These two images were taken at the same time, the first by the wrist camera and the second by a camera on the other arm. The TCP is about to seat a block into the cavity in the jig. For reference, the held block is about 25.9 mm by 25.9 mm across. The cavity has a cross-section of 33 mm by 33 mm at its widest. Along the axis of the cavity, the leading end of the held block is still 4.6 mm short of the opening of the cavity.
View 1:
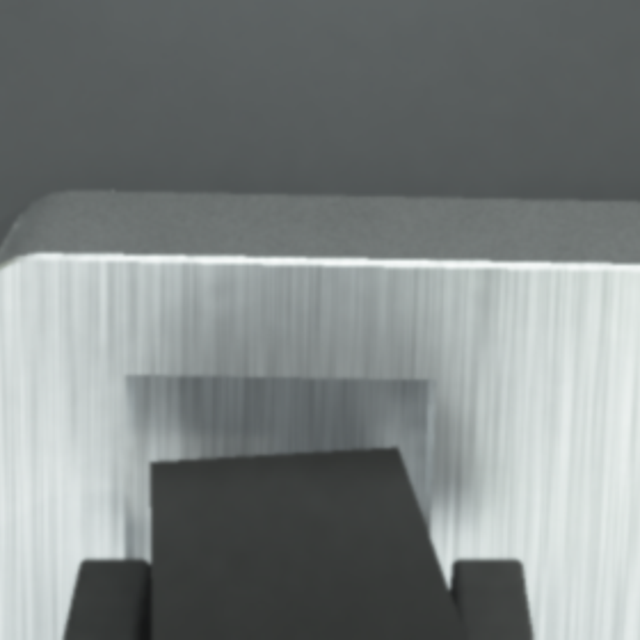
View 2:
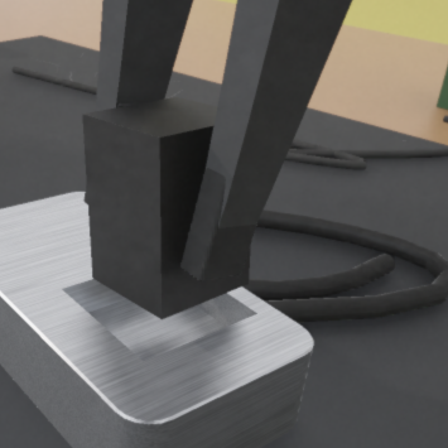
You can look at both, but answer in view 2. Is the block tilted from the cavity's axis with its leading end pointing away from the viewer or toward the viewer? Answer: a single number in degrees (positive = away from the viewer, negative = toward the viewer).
-4.5
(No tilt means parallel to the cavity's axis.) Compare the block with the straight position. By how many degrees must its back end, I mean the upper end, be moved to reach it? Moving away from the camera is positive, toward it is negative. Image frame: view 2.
-4.5°
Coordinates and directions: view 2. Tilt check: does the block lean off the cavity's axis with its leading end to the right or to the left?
Right
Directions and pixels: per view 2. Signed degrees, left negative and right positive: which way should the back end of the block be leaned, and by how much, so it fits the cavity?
+4.4°
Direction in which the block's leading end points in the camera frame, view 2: [0.01, 0.89, 0.45]
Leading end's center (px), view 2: x=169, y=281
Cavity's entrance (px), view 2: x=158, y=301
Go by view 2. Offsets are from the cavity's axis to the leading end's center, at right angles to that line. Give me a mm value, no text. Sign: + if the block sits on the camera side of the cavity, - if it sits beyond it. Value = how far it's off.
-1.9
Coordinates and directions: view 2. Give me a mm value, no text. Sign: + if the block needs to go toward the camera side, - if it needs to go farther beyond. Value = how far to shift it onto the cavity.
1.9
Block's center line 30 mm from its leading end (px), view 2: x=169, y=155
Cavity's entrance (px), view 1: x=278, y=521
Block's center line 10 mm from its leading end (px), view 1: x=284, y=622
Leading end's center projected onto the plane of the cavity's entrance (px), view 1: x=277, y=547
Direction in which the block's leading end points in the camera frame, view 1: [-0.13, -0.16, 0.98]
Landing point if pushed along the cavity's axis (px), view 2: x=168, y=297
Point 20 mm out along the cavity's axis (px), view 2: x=164, y=224
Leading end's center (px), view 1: x=276, y=569
